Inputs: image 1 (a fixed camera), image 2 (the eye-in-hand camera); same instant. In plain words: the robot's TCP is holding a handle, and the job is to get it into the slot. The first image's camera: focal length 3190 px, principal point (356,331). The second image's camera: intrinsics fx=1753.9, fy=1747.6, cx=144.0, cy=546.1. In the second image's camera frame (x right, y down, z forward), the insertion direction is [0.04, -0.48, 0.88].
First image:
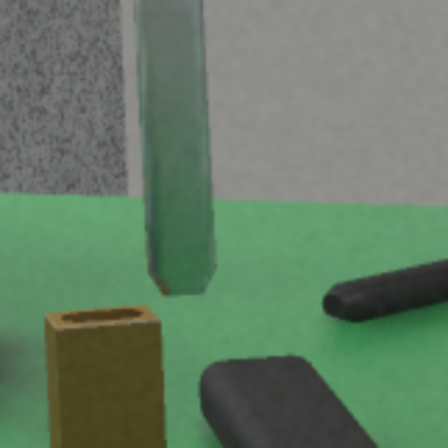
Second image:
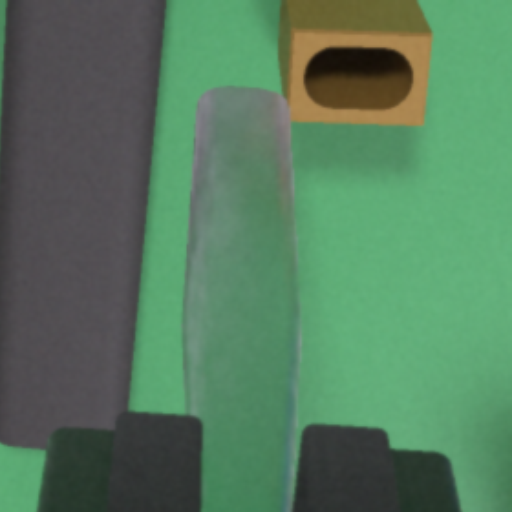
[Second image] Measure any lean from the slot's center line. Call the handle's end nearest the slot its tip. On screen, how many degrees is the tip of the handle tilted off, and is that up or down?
6°, up
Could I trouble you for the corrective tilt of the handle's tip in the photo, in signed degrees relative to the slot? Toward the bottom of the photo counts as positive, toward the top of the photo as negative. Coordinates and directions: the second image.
+6°
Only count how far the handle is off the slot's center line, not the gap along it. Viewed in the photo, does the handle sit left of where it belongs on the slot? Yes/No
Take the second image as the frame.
Yes
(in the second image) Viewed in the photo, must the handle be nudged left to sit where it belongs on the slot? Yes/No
No
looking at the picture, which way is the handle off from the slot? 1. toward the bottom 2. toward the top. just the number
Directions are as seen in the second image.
1
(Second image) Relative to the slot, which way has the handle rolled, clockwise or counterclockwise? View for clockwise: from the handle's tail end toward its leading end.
clockwise
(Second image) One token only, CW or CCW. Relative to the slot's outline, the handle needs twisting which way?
CCW
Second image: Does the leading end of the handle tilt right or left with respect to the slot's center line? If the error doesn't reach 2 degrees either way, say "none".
none
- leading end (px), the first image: (183,294)
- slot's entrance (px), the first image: (102,315)
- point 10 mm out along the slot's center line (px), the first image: (99,256)
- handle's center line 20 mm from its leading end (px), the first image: (177,174)
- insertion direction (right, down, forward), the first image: [0.03, 0.97, 0.22]
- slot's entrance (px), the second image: (358,78)
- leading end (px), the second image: (243,99)
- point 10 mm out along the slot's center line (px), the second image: (364,98)
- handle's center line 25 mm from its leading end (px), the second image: (242,177)
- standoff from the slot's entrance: 1.9 mm
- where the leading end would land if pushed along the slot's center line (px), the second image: (243,96)
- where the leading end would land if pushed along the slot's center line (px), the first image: (183,305)
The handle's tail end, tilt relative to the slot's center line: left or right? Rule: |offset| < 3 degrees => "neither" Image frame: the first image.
neither
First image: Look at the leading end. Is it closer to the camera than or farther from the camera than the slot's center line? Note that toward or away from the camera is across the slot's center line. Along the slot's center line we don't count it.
farther
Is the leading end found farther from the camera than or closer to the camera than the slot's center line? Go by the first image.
farther
